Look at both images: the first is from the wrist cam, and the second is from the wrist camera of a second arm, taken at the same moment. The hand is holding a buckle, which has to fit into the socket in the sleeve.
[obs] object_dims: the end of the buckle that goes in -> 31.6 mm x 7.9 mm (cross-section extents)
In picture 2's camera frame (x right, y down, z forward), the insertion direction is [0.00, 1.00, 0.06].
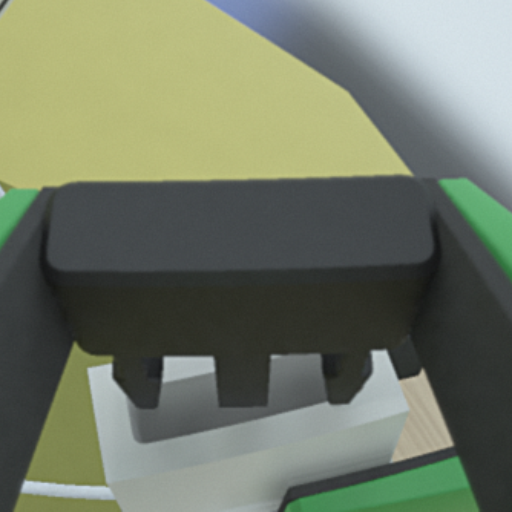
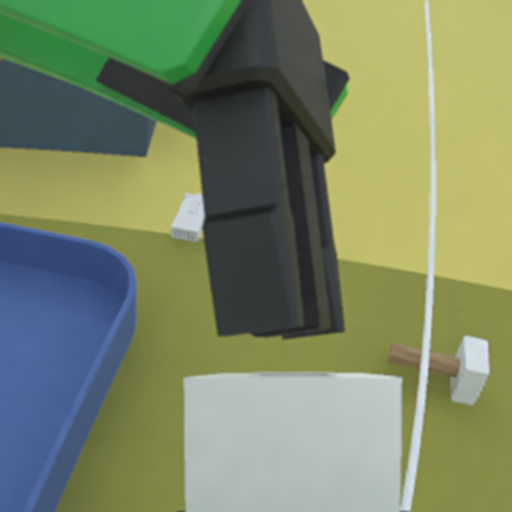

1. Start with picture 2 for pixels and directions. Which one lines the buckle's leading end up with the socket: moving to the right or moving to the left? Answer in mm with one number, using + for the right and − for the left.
0.2
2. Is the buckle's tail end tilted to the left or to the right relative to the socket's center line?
left
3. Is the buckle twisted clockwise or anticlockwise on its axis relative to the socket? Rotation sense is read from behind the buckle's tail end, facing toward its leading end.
clockwise
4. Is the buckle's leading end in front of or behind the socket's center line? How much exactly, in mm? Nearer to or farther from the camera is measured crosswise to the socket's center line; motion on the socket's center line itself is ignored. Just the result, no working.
behind, 0.3 mm
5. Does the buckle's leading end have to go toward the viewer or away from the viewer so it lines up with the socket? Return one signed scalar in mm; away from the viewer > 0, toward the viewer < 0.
-0.3
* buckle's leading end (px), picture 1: x=242, y=380
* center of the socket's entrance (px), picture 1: x=245, y=393
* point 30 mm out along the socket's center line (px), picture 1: x=237, y=277
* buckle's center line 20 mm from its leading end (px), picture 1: x=241, y=323
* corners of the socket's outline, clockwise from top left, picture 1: x=124, y=390, x=348, y=338, x=367, y=390, x=134, y=446
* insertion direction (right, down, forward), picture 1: [0.05, 0.74, 0.67]
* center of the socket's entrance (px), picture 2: x=292, y=374
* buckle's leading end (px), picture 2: x=291, y=333
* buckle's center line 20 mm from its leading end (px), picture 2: x=270, y=158
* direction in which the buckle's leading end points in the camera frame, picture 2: [0.12, 0.99, 0.05]
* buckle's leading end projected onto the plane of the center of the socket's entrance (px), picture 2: x=291, y=374
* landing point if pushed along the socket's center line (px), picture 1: x=243, y=394
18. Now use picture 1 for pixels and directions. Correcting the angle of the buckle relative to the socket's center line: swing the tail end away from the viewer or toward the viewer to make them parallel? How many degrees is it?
away, 7°
